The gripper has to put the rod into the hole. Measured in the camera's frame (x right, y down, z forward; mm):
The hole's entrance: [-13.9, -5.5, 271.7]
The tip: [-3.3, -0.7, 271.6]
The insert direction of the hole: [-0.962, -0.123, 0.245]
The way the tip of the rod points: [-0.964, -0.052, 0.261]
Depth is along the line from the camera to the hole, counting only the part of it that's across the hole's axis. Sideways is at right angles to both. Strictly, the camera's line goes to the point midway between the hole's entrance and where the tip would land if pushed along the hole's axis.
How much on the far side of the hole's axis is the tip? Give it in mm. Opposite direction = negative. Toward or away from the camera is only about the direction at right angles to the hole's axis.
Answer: 2.6
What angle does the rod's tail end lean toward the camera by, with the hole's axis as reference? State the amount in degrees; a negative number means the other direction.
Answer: 1
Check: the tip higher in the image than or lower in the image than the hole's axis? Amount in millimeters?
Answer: lower, 3.4 mm
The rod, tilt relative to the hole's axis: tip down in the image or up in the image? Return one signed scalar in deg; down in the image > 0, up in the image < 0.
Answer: 4
